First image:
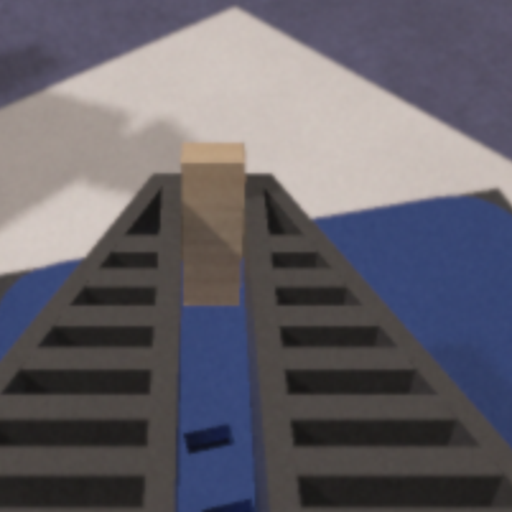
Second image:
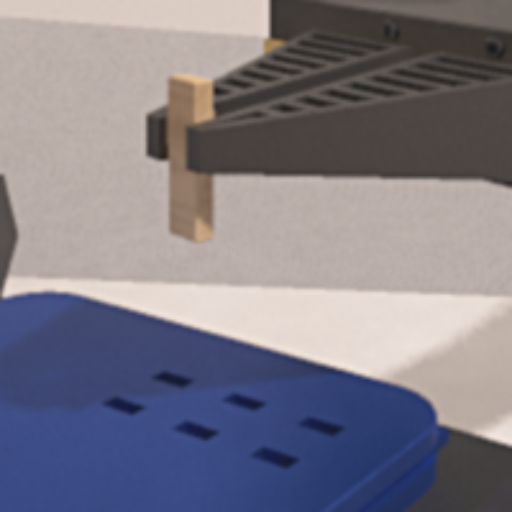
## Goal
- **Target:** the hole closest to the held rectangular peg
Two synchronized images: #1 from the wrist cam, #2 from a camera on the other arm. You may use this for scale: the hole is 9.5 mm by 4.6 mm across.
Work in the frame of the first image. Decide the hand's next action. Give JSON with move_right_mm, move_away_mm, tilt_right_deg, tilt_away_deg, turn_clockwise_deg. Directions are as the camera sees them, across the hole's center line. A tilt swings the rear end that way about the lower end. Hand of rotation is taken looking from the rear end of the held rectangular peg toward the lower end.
{"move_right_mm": 0.0, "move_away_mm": 0.0, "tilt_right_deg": 0, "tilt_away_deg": 1, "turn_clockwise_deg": -13}
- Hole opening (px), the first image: [209, 438]
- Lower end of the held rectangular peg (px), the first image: [211, 297]
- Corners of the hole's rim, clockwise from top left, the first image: [183, 433], [229, 423], [235, 444], [188, 454]
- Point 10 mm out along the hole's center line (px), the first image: [209, 408]
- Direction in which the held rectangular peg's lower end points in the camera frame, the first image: [0.00, 0.81, 0.59]
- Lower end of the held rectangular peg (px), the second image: [191, 236]
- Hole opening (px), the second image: [196, 430]
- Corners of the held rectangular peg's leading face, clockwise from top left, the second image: [169, 233], [186, 229], [213, 239], [195, 244]
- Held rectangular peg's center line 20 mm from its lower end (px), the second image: [190, 139]
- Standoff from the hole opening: 42 mm
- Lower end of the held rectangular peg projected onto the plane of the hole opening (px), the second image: [196, 430]
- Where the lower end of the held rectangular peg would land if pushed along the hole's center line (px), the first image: [209, 438]
